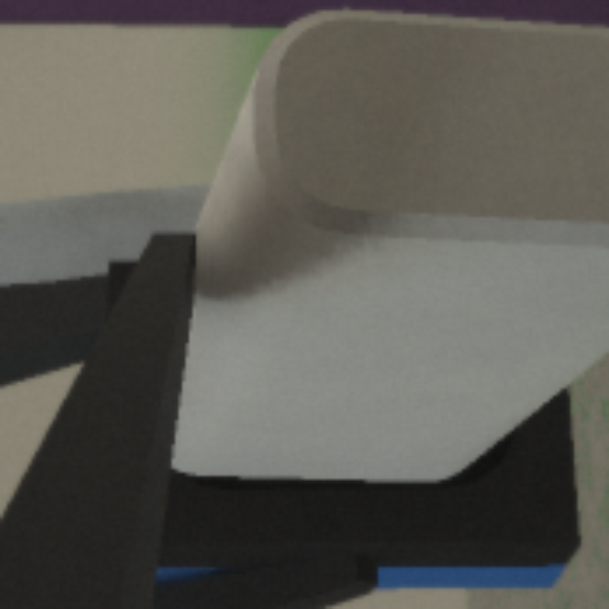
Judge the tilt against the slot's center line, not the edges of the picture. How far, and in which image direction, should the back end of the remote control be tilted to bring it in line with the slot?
11° to the left
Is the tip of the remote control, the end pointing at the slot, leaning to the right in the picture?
No
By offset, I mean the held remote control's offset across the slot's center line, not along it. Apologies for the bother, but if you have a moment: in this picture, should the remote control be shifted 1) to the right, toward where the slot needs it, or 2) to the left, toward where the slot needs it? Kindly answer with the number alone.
1
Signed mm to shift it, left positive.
-2.8 mm
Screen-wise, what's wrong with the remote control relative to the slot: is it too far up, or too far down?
It's too far down on the screen.
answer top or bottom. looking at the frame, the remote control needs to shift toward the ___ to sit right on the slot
top
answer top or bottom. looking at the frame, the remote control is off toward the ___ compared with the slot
bottom
